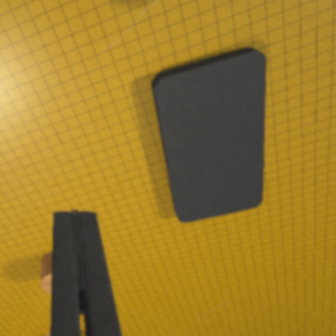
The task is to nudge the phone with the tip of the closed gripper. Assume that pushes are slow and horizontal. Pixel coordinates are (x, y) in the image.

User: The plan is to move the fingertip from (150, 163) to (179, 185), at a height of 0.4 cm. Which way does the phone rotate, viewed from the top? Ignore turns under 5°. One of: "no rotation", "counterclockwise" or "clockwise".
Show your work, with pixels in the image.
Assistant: In the image, it goes mostly right.
The center of mass is at (212, 148).
The push's line passes below the center of mass.
Pushing right, below the center of mass, turns it counterclockwise.
Answer: counterclockwise
